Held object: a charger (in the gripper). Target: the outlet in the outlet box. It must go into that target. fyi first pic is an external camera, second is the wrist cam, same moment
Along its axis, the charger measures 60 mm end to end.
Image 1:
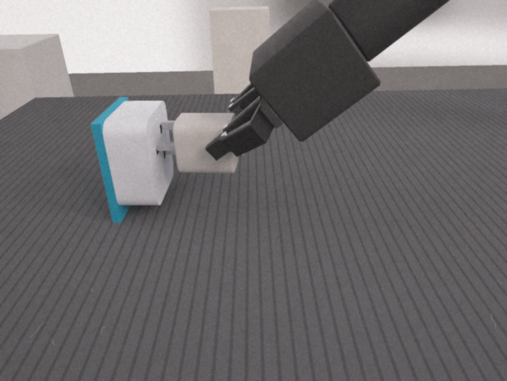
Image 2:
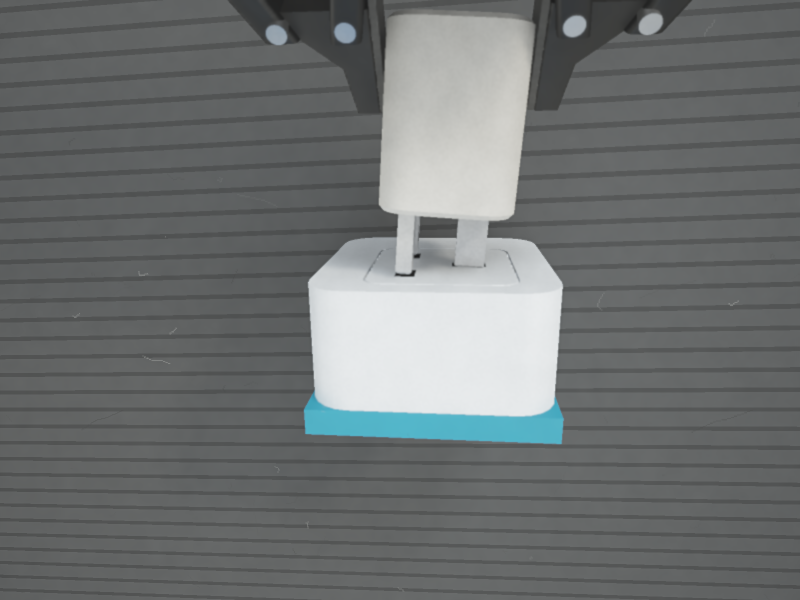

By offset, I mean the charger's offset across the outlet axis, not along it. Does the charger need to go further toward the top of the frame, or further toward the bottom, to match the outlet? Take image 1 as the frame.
Further toward the bottom
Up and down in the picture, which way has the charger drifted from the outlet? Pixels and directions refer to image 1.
Up
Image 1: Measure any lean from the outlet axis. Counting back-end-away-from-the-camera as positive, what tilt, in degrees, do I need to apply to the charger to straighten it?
3.9 degrees
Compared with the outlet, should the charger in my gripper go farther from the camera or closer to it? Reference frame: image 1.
It should go farther from the camera.
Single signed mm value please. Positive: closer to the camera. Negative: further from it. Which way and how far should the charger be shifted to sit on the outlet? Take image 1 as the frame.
-1.2
